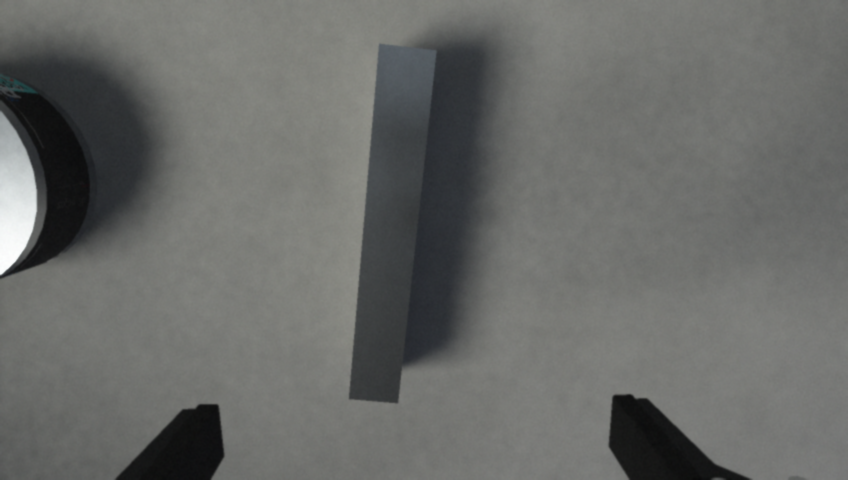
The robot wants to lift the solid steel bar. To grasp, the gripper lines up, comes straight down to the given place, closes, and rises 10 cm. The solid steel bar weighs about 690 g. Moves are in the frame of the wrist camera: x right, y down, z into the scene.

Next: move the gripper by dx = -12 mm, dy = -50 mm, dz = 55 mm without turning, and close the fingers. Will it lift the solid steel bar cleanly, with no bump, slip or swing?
No
